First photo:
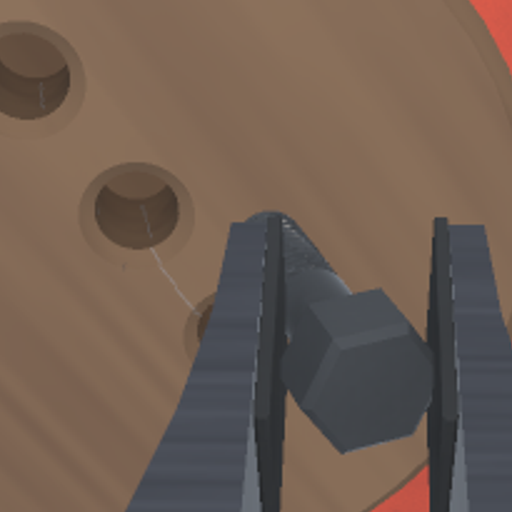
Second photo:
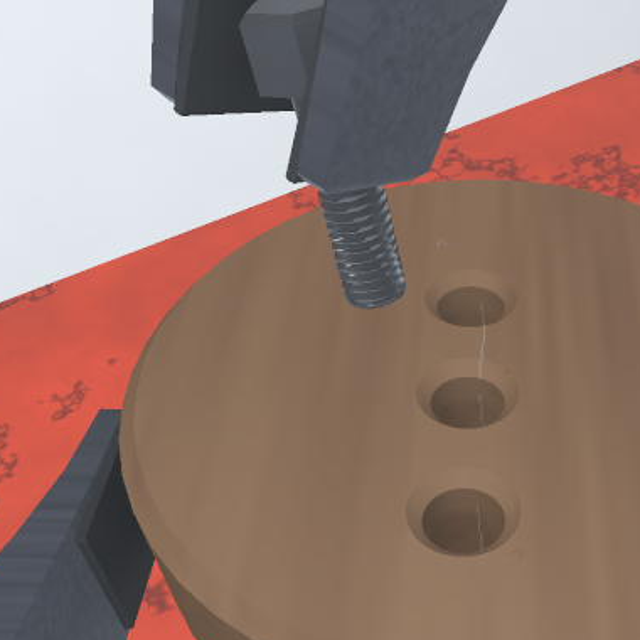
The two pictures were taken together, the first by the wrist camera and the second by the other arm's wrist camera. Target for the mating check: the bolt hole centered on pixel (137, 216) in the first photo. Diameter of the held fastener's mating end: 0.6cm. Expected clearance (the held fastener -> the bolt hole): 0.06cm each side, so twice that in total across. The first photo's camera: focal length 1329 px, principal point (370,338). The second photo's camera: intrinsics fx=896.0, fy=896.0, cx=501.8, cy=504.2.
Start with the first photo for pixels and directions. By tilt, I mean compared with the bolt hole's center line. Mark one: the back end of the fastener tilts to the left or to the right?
right
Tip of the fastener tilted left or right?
Left
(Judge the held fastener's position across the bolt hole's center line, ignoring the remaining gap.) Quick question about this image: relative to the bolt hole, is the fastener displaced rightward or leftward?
It's displaced rightward.
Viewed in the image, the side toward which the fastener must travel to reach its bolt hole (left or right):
Left
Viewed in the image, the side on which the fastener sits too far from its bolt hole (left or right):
Right
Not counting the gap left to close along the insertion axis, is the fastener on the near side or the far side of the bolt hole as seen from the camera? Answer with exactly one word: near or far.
far
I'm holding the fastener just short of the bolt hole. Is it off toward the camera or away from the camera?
It's off away from the camera.
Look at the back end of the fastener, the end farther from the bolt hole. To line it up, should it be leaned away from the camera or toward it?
Toward it
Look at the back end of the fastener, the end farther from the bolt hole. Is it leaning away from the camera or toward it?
Away
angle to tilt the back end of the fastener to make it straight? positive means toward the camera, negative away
+3°
